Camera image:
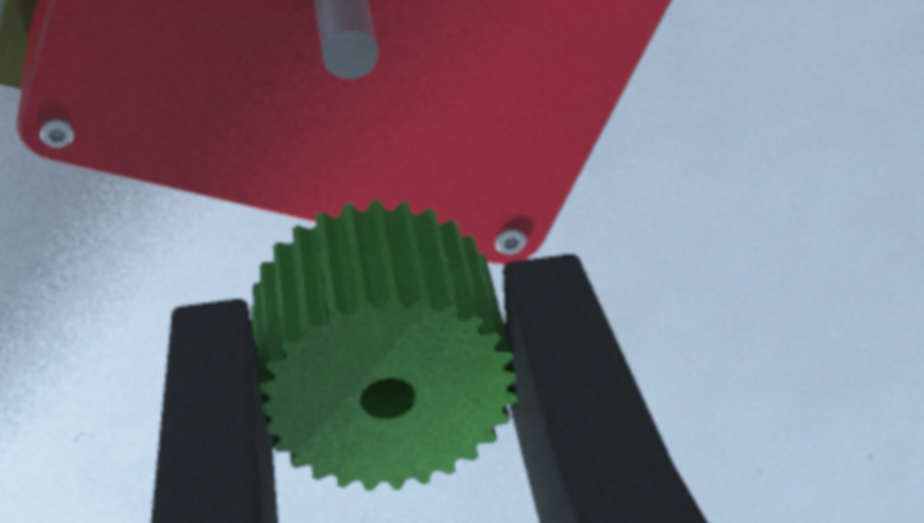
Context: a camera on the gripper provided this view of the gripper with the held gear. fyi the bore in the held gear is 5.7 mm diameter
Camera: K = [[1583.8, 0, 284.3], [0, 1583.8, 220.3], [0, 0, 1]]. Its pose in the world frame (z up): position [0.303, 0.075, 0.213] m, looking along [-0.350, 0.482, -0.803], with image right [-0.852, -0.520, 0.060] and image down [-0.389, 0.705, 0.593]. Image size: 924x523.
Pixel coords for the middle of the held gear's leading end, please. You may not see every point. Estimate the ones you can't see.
(371, 298)
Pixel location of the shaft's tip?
(350, 55)
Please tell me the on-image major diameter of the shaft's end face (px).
55
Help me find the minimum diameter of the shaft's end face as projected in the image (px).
47
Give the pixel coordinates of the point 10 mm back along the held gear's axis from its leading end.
(381, 359)
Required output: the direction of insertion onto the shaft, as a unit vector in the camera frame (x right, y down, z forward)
[-0.06, -0.59, 0.80]
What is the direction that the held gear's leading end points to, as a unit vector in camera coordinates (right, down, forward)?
[-0.06, -0.59, 0.80]
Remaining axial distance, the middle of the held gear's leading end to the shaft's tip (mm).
1 mm
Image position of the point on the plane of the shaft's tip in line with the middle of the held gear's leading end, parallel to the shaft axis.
(370, 290)
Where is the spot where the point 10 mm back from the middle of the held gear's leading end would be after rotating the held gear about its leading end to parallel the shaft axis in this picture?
(381, 359)
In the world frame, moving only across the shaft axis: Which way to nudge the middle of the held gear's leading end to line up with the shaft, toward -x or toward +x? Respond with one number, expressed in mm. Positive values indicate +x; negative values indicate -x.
18
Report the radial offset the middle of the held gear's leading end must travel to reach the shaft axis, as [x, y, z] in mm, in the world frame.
[17.9, -23.7, 0.0]
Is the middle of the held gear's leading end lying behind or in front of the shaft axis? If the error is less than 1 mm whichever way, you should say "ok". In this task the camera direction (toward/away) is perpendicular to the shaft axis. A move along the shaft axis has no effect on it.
behind
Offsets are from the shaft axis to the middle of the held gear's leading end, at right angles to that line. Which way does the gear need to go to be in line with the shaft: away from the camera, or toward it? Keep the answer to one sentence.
It needs to go toward the camera.
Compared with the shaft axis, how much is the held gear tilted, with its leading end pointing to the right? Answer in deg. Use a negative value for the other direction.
0
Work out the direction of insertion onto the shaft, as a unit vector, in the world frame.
[0.00, 0.00, -1.00]
